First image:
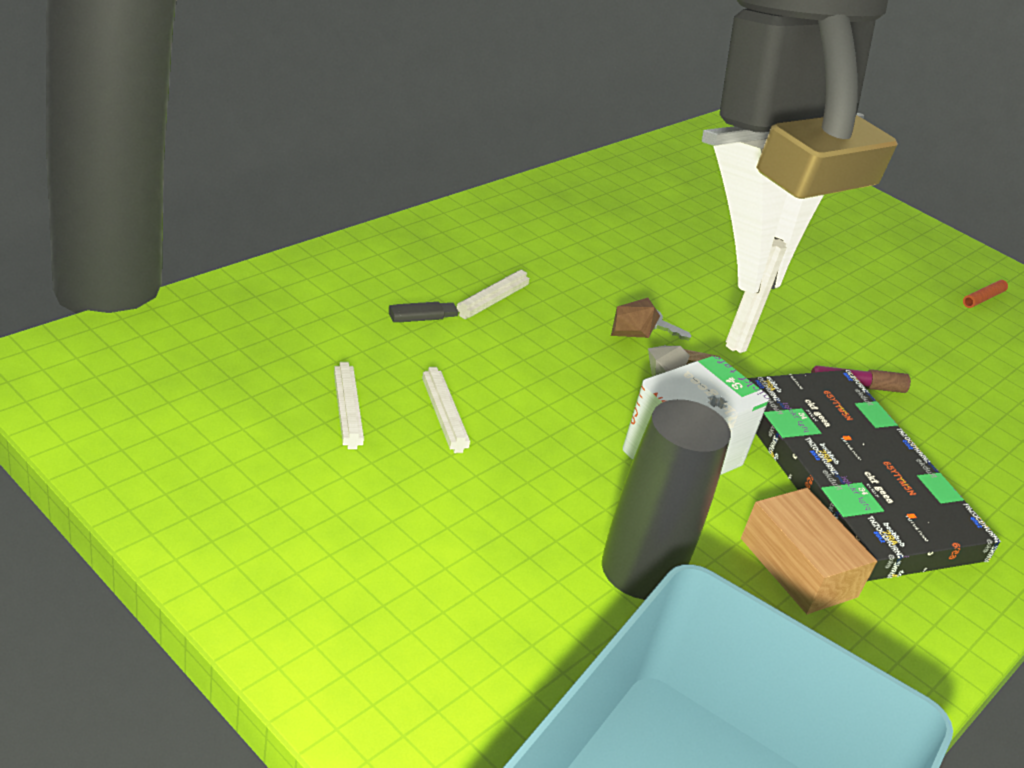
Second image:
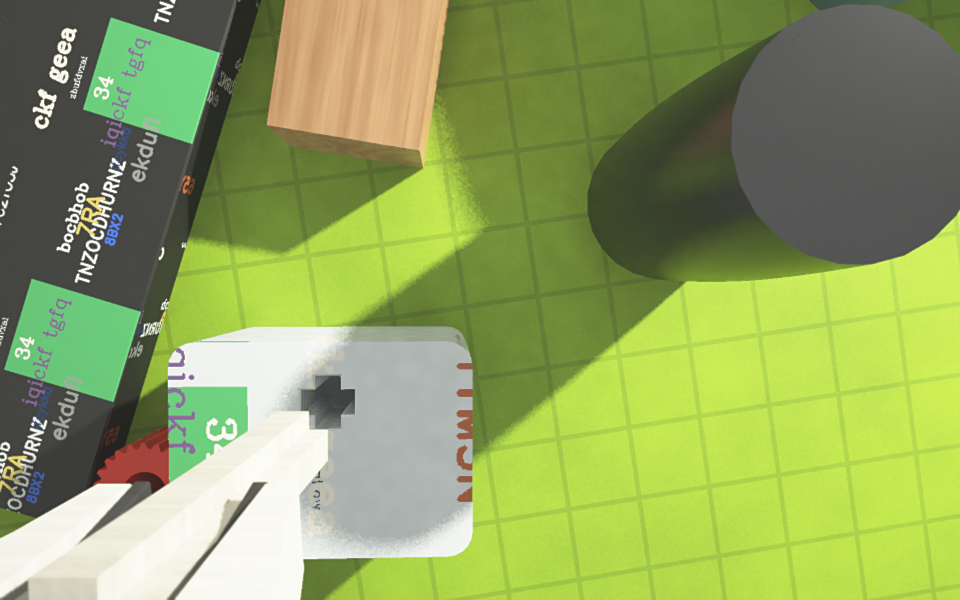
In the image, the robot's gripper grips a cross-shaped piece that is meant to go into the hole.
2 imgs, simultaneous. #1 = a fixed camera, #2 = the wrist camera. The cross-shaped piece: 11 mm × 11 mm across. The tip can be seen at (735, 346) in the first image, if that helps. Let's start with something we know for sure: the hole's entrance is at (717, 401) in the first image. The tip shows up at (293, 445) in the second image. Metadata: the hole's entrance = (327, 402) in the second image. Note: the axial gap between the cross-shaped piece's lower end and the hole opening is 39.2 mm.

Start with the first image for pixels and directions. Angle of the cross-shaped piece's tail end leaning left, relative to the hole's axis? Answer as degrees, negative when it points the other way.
-1
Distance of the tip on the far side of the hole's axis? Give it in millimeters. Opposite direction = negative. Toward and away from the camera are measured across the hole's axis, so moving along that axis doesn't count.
-0.5
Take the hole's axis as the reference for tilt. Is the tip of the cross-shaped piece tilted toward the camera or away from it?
toward
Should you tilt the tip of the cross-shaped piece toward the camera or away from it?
away
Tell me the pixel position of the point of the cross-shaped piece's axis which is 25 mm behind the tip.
(750, 308)
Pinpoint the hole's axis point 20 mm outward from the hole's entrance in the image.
(727, 373)
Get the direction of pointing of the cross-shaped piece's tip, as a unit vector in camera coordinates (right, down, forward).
[-0.21, 0.80, 0.57]
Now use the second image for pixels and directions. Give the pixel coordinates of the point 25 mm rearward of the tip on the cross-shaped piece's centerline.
(243, 489)
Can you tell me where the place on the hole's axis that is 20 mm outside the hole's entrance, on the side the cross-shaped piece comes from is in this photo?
(310, 420)
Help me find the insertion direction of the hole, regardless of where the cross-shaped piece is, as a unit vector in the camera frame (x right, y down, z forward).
[-0.05, -0.03, 1.00]
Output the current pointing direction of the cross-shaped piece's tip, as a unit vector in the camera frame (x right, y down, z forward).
[0.00, -0.03, 1.00]
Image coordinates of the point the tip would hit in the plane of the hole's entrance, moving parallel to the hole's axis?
(331, 403)
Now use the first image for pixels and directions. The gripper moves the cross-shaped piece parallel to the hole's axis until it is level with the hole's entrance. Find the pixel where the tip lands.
(716, 401)
